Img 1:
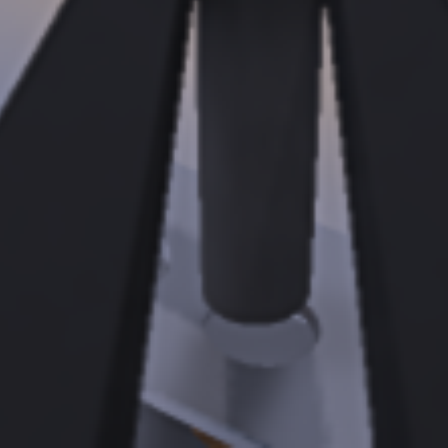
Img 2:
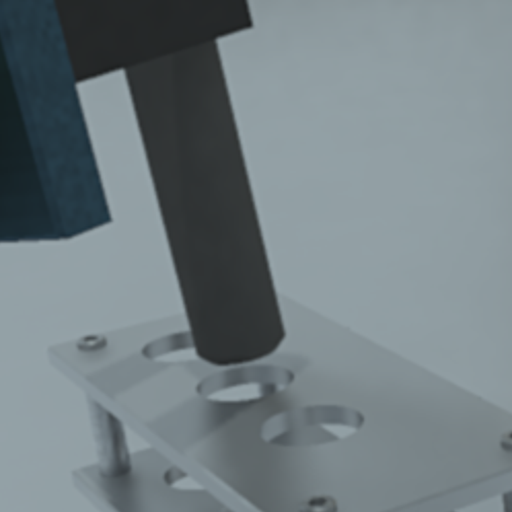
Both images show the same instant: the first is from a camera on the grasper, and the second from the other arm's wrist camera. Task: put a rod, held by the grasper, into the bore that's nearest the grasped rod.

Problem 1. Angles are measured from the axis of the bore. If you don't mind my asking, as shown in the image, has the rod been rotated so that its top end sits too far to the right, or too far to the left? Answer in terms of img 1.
Its top end sits 6.6° too far to the left.
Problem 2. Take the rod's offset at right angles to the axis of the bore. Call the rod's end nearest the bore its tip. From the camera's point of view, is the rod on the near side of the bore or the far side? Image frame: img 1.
The far side.
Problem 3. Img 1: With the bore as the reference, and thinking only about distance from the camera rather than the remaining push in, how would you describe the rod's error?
Further from the camera than the target
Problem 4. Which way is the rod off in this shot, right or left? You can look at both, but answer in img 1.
It's off to the left.
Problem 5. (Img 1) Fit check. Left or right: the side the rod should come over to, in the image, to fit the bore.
Right
